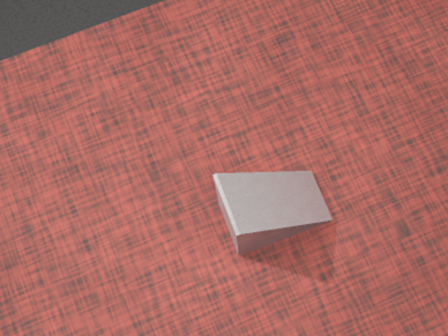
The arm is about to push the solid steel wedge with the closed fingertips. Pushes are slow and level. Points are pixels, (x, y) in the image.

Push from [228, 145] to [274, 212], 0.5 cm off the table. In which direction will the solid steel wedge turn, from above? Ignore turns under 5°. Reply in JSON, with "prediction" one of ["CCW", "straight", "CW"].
{"prediction": "CW"}
